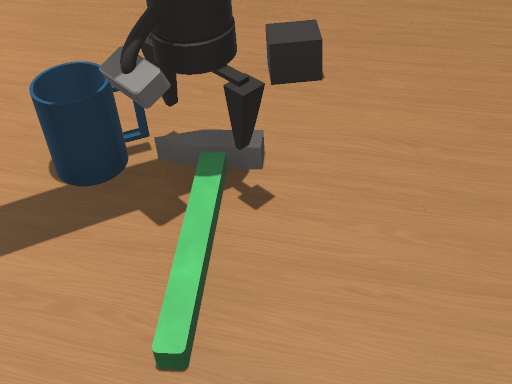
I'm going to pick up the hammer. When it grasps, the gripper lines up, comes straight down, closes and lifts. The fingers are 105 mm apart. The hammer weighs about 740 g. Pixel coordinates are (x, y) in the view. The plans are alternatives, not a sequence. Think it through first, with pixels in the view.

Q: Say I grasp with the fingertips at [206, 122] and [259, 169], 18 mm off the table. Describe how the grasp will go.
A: Way in: clear.
The fingers overlap it by 13 mm from their tips.
Width at the pads: 46 mm
Once gripped, the pads press on it about 20° from head-on.
Weight: about 740 g
Center of mass: [216, 159], 25 mm horizontally from the middle of where it's gripped
That's more twist than the pads can resist.
Answer: It swings in the fingers, since they grip too far from its center of mass.

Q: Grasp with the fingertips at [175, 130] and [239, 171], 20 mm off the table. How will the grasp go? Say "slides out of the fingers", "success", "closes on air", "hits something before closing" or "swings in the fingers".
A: Way in: clear.
The fingers overlap it by 10 mm from their tips.
They meet a corner or a slope.
That's too steep for friction to hold.
Answer: slides out of the fingers
